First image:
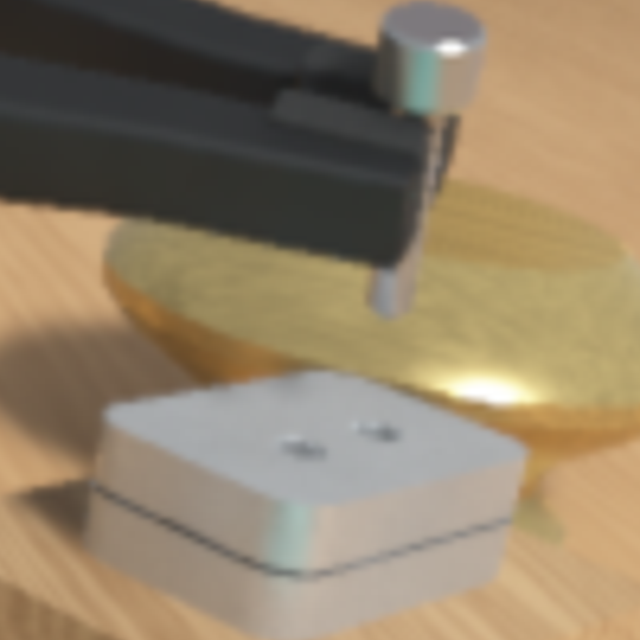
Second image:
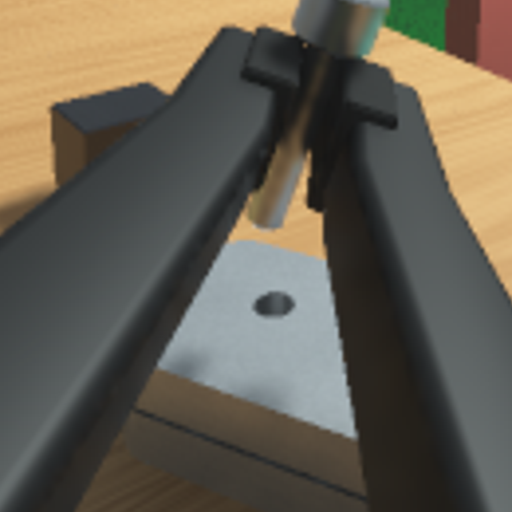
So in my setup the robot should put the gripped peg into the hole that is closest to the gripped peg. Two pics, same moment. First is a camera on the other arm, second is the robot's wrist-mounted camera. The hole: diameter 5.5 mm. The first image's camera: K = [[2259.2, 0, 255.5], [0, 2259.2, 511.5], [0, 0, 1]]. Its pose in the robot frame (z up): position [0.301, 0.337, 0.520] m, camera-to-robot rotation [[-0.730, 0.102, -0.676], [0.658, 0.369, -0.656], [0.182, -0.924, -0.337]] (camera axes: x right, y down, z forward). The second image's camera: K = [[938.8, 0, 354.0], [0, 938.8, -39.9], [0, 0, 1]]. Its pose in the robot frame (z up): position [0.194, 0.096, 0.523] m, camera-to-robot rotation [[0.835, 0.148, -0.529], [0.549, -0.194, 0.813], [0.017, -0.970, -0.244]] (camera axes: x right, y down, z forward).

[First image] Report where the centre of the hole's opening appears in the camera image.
[378, 431]
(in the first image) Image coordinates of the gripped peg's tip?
[388, 309]
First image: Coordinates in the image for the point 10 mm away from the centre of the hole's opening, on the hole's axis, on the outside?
[397, 343]
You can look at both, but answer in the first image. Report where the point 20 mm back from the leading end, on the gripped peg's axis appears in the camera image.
[414, 144]
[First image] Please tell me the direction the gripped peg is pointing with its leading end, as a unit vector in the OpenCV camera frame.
[-0.10, 0.78, 0.62]
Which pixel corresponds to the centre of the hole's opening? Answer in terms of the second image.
[273, 304]
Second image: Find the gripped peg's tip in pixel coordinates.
[262, 222]
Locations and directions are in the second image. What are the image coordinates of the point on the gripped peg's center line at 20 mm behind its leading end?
[313, 84]
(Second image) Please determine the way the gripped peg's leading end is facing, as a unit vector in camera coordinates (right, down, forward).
[-0.34, 0.91, 0.22]
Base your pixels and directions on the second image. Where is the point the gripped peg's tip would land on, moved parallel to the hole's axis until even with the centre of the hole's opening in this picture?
[262, 312]
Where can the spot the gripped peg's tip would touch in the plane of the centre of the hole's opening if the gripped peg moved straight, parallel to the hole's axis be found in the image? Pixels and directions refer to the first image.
[363, 424]
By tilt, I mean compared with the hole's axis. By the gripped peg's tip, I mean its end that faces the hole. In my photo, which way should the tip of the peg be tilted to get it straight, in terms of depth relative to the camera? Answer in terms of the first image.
Toward the camera
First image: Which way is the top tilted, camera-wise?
Toward the camera.
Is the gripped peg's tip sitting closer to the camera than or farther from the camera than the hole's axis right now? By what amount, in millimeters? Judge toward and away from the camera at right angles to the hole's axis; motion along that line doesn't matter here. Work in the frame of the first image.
1 mm farther
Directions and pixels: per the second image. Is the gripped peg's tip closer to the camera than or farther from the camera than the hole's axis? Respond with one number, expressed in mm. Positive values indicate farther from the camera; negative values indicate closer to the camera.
-2
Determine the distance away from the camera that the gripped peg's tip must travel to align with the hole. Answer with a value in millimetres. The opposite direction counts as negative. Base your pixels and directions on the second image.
+2
